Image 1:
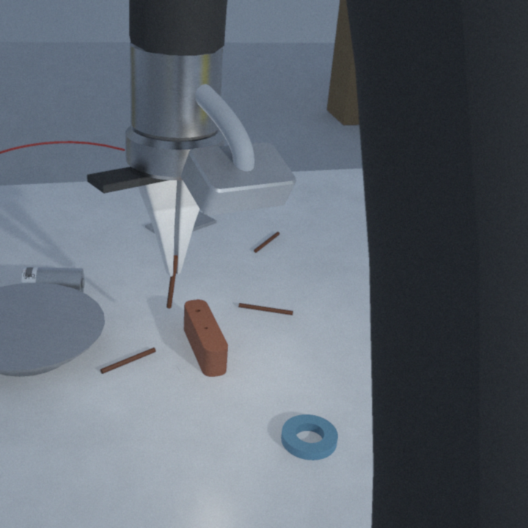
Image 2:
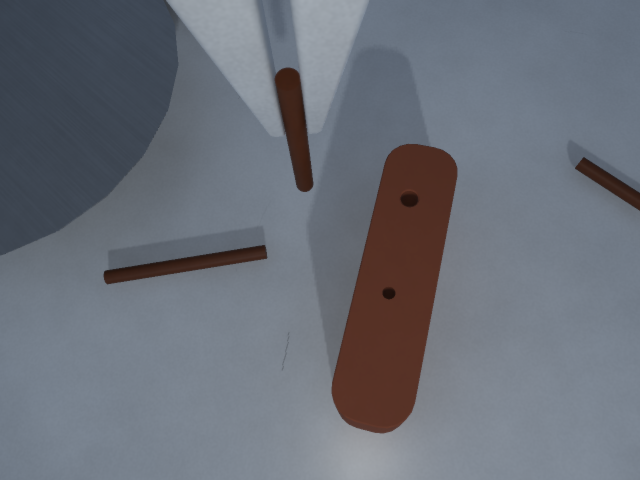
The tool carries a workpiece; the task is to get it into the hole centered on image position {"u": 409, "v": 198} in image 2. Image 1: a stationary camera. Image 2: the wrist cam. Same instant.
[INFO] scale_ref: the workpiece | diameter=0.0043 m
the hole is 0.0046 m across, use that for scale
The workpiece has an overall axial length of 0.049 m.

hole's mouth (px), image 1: (197, 310)
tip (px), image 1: (168, 306)
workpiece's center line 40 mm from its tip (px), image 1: (174, 265)
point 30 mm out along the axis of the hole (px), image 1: (198, 278)
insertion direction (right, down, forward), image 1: [-0.08, 0.87, 0.49]
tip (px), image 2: (304, 183)
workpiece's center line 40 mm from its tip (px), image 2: (291, 104)
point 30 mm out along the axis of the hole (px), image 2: (420, 136)
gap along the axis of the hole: 11.1 mm
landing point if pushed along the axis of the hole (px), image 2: (308, 203)
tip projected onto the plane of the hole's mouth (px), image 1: (168, 318)

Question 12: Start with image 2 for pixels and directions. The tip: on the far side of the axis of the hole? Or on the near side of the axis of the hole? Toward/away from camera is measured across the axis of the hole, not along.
near side

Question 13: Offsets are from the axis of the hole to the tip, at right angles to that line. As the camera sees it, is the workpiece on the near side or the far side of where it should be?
the near side

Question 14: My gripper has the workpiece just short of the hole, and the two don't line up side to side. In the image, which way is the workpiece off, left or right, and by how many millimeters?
Left, 26.5 mm

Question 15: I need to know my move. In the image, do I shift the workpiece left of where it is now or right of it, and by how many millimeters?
Right of it, 26.5 mm

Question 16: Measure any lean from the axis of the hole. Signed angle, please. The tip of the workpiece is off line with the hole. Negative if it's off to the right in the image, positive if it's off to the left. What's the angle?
2°

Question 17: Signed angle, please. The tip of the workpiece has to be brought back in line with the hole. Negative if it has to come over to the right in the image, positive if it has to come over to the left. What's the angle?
-2°

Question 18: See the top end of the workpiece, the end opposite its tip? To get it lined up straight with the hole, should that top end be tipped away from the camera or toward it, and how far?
Away from the camera, 7 degrees.
